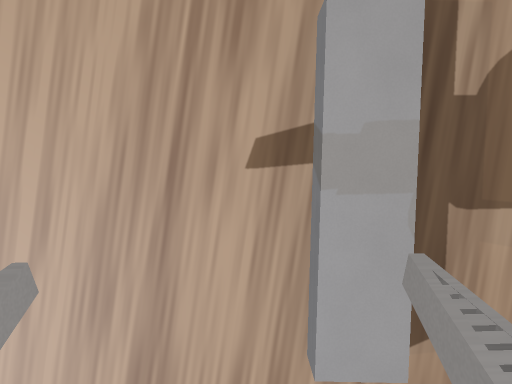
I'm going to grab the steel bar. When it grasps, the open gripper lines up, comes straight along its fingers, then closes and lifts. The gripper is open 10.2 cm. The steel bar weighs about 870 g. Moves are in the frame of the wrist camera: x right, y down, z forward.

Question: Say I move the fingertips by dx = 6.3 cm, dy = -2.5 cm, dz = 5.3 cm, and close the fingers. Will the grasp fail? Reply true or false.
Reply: false
